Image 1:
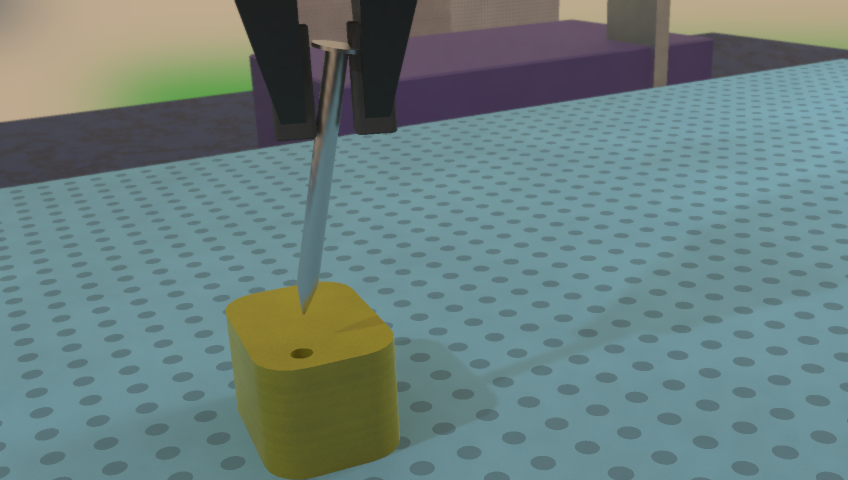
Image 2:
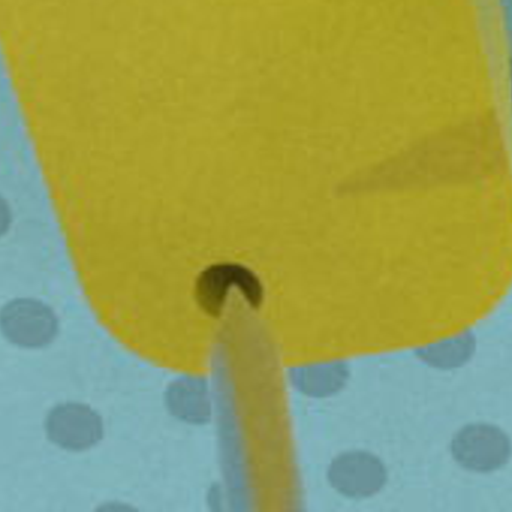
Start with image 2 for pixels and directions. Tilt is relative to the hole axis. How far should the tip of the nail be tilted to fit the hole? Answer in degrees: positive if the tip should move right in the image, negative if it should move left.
+11°
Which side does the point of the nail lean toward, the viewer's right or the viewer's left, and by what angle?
The viewer's left, 11°
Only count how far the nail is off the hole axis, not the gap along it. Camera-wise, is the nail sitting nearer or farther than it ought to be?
nearer
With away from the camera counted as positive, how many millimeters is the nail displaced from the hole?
-7 mm
